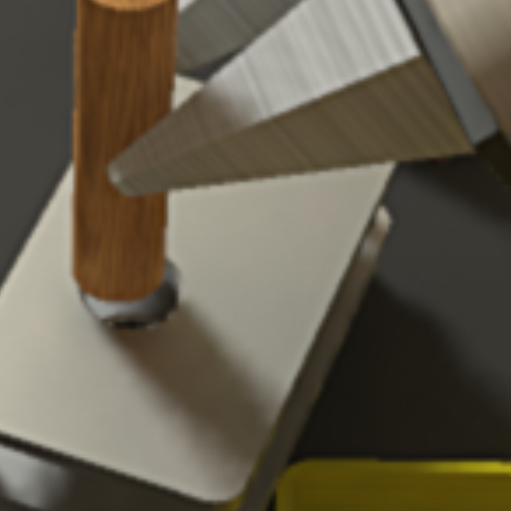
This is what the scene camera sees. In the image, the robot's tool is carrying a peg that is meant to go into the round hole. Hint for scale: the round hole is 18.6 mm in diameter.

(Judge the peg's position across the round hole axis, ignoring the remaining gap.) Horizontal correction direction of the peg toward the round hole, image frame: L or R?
R
